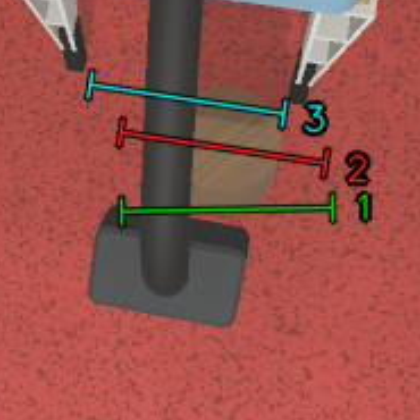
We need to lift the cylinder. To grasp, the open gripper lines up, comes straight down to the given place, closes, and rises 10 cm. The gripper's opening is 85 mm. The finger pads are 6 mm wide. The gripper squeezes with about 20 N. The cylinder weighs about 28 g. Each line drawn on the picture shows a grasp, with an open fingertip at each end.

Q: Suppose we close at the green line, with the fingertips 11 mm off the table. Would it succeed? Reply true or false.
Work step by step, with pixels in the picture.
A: Open fingertips: (121, 211) and (332, 207)
Way in: clear.
The fingers overlap it by 21 mm from their tips.
They meet a corner or a slope.
That's too steep for friction to hold.
Answer: false
